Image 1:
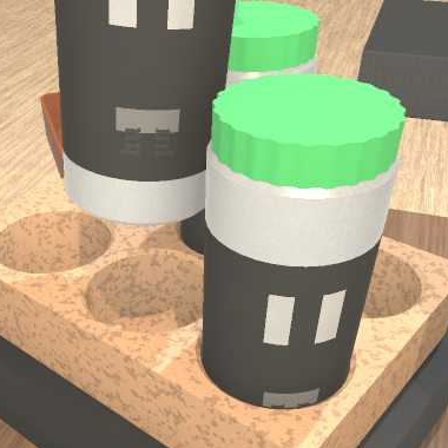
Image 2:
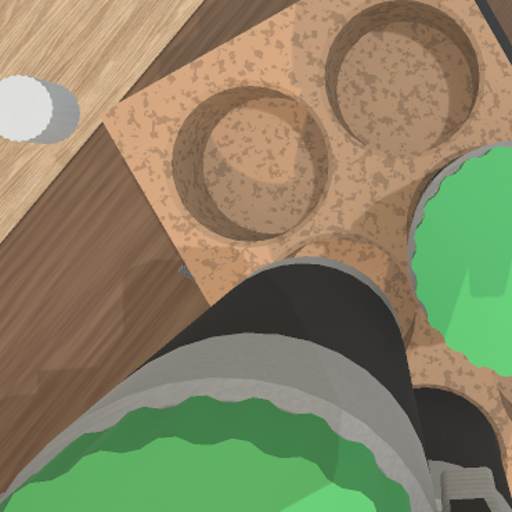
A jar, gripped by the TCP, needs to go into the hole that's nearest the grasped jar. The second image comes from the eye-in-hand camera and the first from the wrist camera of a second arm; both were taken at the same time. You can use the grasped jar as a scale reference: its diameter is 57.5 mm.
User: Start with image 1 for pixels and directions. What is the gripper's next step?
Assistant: Tilt the jar's rear end 4.8 deg left, pivoting on its leading end. Move the jar 2.4 mm right and 0.8 mm to the far side. Then guide it straight in.
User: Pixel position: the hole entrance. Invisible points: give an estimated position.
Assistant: (150, 287)
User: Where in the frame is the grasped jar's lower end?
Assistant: (139, 191)
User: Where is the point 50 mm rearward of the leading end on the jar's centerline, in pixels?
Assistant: (143, 54)
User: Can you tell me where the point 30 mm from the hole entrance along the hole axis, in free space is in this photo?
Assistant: (147, 228)
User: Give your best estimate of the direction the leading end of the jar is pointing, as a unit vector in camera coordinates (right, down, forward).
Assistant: [-0.07, 0.75, 0.66]
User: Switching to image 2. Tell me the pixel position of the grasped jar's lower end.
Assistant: (307, 350)
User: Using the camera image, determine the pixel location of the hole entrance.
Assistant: (337, 315)
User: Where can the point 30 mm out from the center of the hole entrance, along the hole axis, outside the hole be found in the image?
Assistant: (324, 335)
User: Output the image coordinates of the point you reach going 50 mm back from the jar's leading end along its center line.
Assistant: (286, 410)
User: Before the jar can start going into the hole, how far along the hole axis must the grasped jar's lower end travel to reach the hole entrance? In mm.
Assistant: 47.3 mm
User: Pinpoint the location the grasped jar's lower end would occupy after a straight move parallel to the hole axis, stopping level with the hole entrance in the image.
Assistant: (330, 316)
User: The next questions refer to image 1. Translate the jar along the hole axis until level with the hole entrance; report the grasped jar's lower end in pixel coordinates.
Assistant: (145, 288)
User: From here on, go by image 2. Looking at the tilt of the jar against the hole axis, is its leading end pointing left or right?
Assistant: Left
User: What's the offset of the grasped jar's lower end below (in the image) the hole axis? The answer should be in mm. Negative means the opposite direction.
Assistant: +0.2
